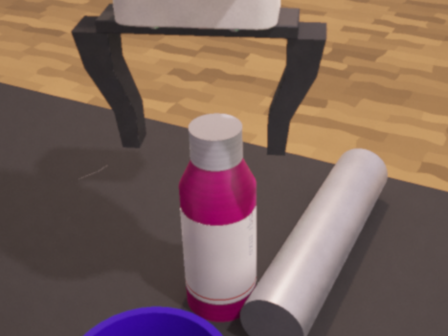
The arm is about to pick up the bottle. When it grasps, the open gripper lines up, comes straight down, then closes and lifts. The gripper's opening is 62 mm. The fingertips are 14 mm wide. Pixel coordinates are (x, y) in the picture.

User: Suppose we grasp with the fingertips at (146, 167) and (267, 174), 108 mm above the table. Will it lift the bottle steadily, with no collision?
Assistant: No.
